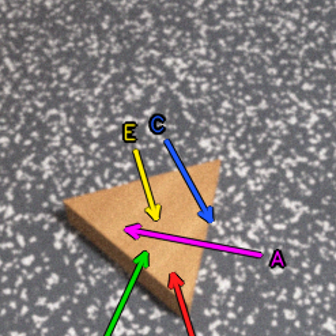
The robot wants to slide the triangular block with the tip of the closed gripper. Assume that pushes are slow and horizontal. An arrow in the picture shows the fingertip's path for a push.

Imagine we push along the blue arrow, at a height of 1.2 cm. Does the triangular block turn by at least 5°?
Yes

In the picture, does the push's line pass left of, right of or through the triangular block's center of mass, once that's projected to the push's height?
Right of it

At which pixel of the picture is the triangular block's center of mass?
(157, 227)

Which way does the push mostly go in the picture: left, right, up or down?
down
